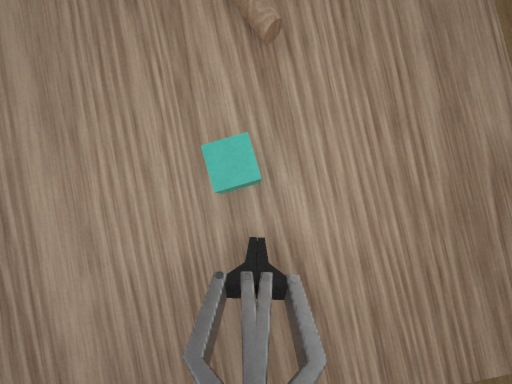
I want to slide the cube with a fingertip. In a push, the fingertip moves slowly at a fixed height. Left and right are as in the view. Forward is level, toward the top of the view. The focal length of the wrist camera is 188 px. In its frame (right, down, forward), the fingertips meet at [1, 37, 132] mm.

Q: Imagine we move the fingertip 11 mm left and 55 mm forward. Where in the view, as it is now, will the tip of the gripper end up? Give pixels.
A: [241, 166]

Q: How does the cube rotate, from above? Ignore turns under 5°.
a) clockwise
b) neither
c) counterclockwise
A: c
